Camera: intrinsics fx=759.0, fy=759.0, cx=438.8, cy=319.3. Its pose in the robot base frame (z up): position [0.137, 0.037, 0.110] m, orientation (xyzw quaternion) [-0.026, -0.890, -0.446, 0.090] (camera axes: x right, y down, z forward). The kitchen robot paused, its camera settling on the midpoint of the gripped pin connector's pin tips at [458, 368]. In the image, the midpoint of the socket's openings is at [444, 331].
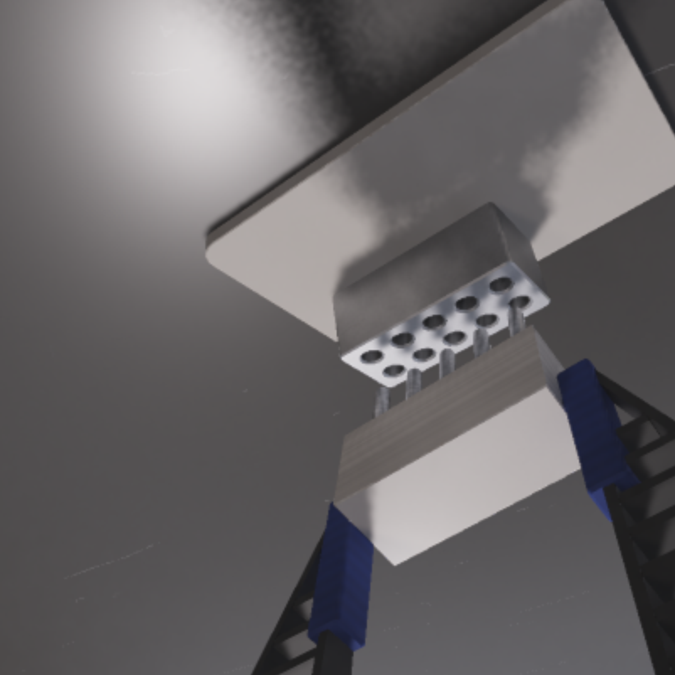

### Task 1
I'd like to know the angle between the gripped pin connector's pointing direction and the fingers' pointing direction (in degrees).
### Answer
0.0 degrees
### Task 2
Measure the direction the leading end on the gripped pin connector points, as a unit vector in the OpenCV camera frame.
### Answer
[-0.01, -0.47, 0.88]
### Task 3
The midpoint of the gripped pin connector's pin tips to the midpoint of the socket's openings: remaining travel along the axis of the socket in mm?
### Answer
8.7 mm
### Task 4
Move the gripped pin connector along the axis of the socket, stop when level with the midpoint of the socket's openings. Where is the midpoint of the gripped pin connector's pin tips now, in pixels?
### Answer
[450, 334]
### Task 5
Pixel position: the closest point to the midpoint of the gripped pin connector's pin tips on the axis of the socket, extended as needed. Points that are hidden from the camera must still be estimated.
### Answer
[452, 365]
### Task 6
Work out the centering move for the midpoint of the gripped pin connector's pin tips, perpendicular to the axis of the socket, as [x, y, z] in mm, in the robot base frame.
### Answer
[1.2, -1.5, 0.0]
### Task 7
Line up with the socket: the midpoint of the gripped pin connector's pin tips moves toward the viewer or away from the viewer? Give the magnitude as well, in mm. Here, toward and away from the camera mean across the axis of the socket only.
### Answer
toward, 1.7 mm
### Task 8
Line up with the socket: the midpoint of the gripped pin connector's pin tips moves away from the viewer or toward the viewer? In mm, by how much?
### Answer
toward, 1.7 mm
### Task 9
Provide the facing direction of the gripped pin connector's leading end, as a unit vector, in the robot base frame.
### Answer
[-0.17, 0.42, -0.89]
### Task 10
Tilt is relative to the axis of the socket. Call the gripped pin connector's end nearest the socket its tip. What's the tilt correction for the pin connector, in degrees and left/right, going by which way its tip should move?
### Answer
5.4° left
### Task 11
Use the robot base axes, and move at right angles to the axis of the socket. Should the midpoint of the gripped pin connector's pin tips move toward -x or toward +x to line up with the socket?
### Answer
+x
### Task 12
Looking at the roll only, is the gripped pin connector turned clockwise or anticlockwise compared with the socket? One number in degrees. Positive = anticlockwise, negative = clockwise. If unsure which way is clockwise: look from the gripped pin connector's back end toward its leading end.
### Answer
-1.2
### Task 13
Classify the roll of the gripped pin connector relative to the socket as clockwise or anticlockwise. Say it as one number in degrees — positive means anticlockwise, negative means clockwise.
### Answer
-1.2
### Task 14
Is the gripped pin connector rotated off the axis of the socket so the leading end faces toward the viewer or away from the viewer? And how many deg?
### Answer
away, 26.5 degrees
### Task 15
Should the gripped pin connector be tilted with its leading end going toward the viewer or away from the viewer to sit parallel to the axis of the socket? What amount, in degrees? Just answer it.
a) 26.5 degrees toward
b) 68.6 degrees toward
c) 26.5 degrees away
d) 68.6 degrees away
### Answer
a
